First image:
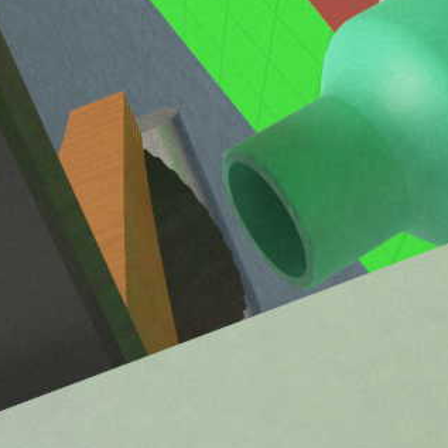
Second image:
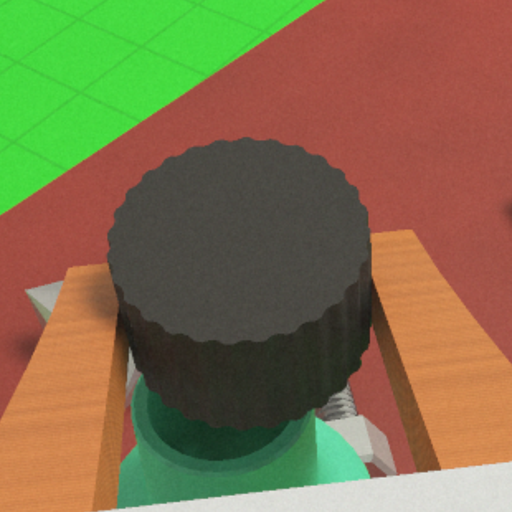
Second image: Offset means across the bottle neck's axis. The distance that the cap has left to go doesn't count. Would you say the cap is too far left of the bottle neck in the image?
No
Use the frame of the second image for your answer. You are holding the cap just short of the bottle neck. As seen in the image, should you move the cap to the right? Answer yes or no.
No
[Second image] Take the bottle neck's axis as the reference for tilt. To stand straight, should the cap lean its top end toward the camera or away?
away
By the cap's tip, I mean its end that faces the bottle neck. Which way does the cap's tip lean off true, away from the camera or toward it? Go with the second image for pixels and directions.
Away
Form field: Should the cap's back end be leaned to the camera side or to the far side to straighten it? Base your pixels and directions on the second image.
The back end should be leaned 5.8° to the far side.
